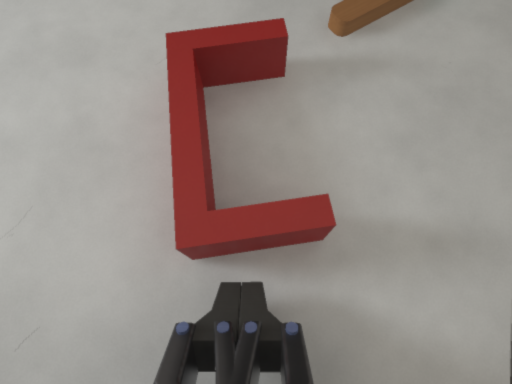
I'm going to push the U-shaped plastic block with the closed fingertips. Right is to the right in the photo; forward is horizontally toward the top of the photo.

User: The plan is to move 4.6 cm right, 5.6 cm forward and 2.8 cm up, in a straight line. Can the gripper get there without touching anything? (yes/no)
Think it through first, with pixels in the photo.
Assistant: Path of the gripper's tip: (242, 296) to (345, 160)
Height above the table: 0.9 cm to 3.7 cm
After 2.4 cm, a finger hits the U-shaped plastic block at (252, 240).
Answer: no

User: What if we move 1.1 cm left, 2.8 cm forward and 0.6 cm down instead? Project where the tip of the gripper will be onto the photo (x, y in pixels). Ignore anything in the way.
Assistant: (223, 240)

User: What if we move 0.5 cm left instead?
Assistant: (231, 296)

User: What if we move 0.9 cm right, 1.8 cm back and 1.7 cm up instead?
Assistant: (262, 346)

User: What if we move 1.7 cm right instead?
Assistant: (279, 296)
